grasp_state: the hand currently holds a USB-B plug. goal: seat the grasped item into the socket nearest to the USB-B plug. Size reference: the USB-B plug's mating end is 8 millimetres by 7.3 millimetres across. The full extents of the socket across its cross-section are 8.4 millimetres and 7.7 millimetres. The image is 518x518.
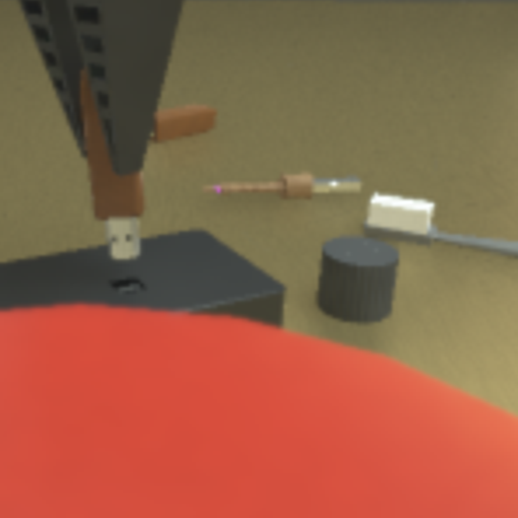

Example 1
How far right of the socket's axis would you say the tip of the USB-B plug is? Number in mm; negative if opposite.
-1.2
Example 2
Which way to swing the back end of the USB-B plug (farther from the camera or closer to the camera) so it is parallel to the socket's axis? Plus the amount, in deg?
3 degrees closer
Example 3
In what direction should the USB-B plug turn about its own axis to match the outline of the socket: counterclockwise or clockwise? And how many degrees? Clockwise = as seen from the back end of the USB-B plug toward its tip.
Hard to tell from this view: somewhere between 11 degrees clockwise and 42 degrees counterclockwise. A closer look or another angle would help.
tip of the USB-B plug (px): (124, 254)
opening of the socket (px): (128, 285)
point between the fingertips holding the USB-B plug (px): (110, 164)
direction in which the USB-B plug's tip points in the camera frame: [0.11, 0.93, 0.35]
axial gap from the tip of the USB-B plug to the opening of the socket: 8.0 mm
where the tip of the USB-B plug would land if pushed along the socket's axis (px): (124, 281)
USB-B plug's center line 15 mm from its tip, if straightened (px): (125, 201)
